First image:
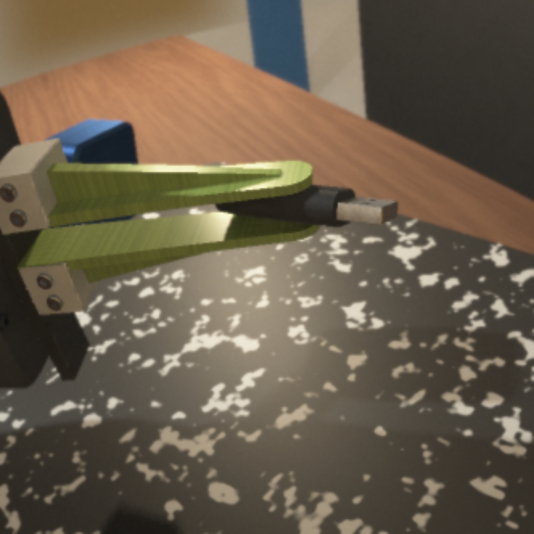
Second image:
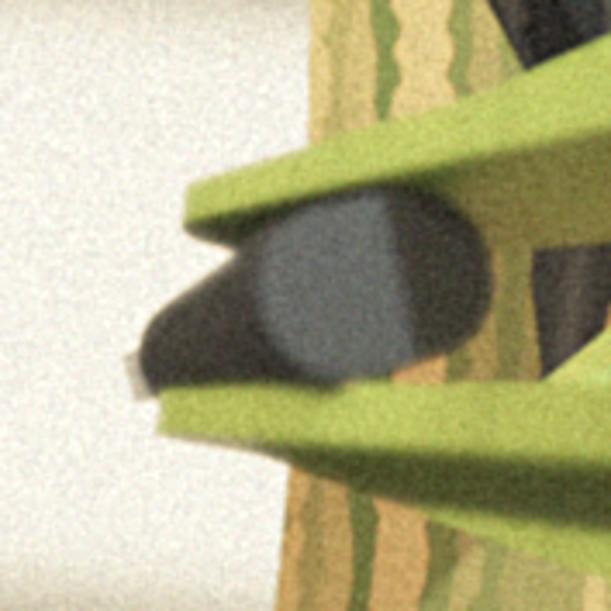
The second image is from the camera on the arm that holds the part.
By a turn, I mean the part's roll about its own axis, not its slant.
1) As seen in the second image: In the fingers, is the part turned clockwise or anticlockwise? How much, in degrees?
23° anticlockwise
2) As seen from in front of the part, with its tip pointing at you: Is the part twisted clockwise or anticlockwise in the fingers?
clockwise
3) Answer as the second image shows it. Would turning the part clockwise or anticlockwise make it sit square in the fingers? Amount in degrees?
23° clockwise
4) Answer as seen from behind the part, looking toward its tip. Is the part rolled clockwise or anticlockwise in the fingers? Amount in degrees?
23° anticlockwise
